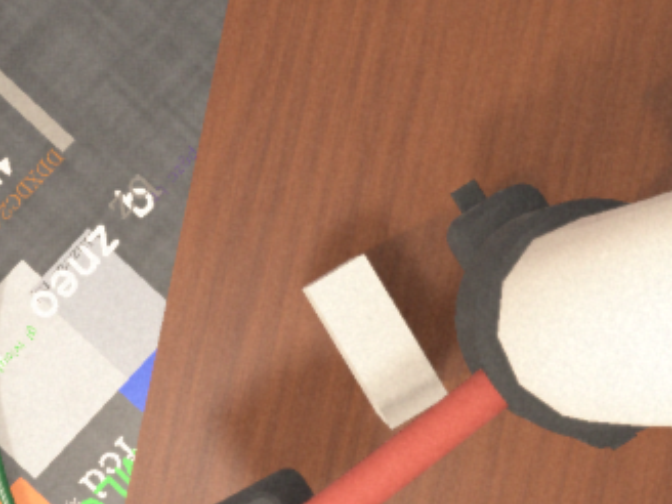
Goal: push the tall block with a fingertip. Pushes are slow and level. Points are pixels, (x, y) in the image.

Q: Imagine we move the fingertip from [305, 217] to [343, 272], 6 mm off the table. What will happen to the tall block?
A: It slides along with almost no turn.
